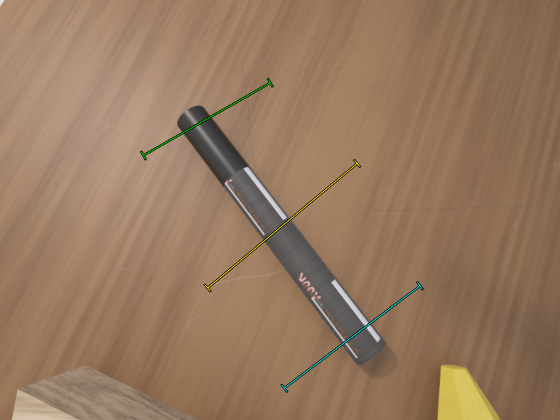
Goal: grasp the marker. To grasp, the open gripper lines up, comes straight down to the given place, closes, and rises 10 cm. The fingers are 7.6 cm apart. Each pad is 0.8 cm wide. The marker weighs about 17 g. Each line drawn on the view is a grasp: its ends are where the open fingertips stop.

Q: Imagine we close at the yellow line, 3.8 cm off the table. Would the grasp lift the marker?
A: No
